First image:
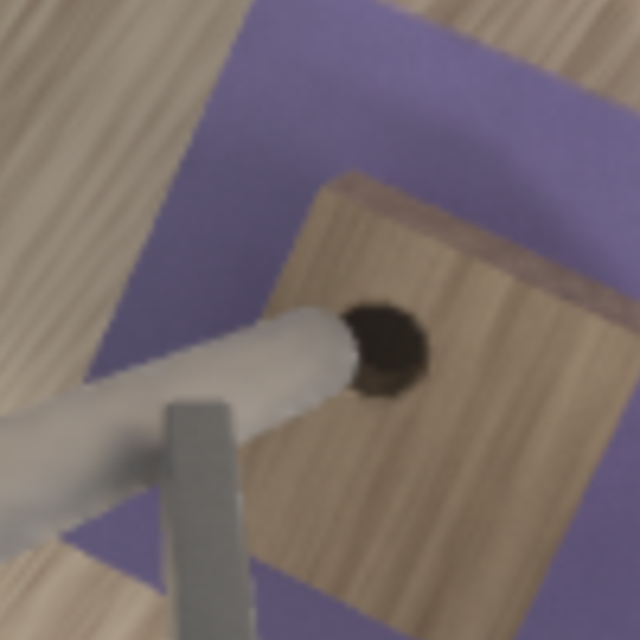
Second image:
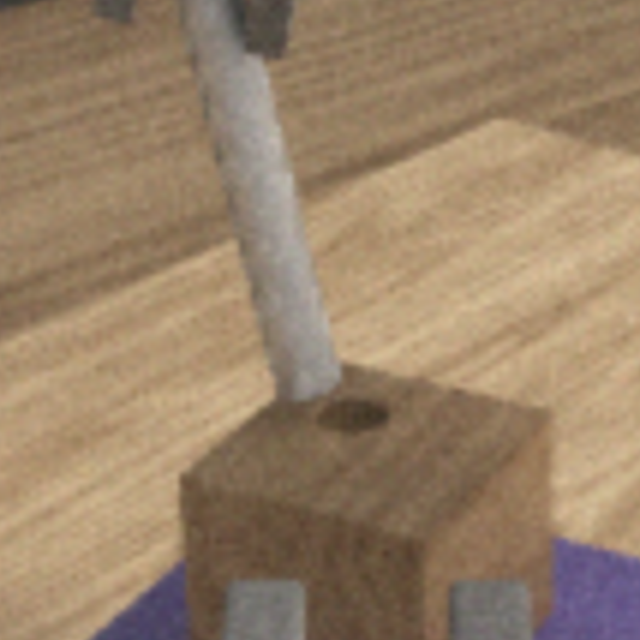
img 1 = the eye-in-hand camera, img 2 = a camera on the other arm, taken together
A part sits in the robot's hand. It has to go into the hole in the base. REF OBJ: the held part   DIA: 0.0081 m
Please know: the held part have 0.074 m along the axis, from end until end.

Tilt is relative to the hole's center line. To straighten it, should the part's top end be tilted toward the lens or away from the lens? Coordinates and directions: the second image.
Toward the lens, 2 degrees.
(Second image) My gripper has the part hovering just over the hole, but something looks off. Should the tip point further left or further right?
Further left.
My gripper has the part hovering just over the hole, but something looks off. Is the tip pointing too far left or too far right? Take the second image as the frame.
Too far right.
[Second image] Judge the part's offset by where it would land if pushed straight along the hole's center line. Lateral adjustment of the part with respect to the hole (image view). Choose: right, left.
Right
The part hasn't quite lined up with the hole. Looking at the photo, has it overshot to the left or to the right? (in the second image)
It has overshot to the left.
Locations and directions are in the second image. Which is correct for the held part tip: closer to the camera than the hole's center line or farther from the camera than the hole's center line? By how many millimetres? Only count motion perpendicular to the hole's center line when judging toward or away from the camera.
1 mm farther
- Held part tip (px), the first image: [312, 353]
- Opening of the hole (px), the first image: [376, 351]
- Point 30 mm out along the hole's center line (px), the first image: [340, 411]
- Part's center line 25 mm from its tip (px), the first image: [212, 396]
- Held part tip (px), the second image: [308, 383]
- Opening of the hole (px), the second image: [352, 413]
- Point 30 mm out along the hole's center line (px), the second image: [344, 181]
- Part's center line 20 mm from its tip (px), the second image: [270, 232]
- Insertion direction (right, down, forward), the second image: [0.03, 0.92, 0.39]
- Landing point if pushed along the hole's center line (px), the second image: [309, 411]
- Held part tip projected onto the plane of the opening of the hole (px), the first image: [317, 347]
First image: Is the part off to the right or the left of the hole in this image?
The left
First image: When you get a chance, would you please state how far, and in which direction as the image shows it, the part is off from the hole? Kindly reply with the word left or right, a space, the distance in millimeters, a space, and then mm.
left 5 mm
